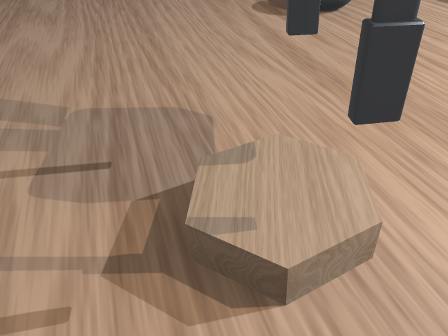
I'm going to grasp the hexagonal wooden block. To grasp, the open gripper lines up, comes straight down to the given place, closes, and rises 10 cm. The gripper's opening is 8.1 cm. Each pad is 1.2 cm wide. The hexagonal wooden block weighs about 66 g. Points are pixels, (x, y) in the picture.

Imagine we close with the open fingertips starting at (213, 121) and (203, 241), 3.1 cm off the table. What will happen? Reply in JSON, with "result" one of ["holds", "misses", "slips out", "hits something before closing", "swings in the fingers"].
{"result": "misses"}
